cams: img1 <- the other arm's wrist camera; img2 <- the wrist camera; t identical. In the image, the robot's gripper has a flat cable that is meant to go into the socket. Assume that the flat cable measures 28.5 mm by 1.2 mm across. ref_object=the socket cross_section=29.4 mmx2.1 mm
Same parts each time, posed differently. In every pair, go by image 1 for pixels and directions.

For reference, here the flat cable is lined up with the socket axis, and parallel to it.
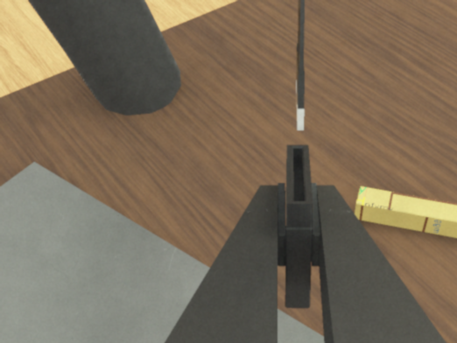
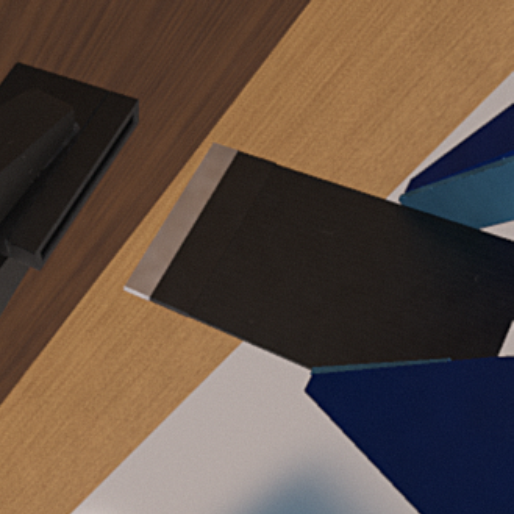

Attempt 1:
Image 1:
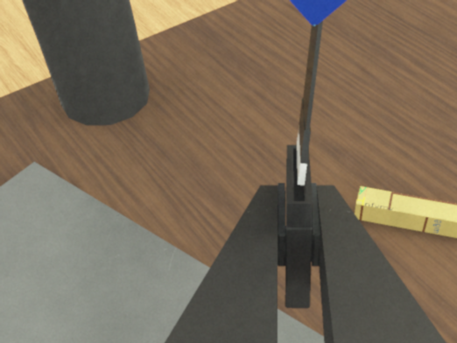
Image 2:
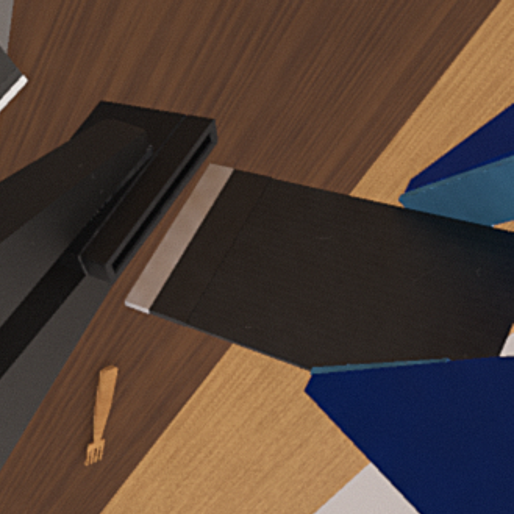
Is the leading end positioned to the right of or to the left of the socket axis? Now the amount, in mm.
0 mm
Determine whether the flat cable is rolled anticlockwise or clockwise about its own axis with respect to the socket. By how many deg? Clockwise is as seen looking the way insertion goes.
0 degrees
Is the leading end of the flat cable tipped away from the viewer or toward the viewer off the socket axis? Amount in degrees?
5 degrees toward
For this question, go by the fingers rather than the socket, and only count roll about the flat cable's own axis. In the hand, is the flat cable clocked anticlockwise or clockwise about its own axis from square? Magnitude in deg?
0 degrees
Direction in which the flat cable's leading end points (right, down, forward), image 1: [-0.10, 0.93, 0.36]
